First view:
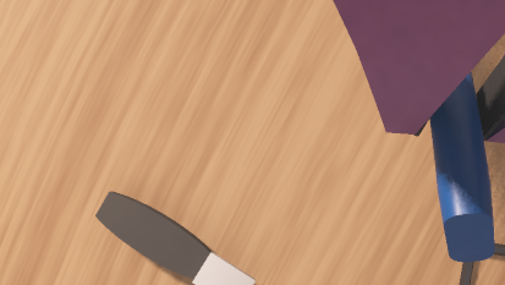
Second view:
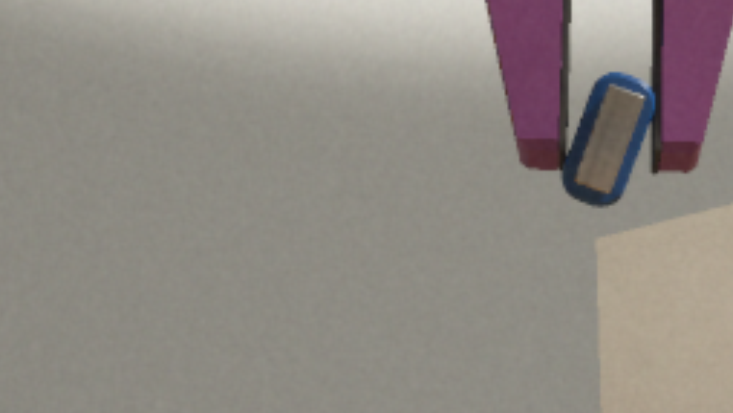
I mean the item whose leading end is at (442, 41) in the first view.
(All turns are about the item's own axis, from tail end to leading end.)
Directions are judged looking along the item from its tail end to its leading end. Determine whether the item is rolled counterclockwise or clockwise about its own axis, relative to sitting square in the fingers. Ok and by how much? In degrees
counterclockwise, 19 degrees
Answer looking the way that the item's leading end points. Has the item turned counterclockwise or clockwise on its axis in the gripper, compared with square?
counterclockwise
